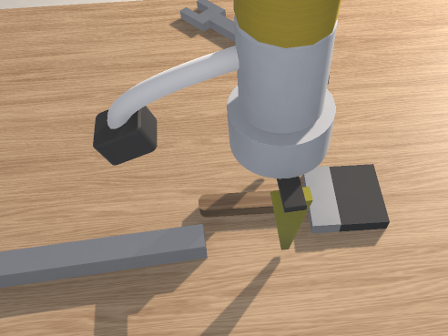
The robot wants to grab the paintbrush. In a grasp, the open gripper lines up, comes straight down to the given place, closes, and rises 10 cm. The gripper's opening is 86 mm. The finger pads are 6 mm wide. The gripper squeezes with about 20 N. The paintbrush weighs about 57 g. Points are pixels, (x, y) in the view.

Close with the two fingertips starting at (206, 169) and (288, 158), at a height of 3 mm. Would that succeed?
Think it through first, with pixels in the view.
Way in: clear.
Between the pads: nothing. They close 36 mm to the side of it.
Answer: No
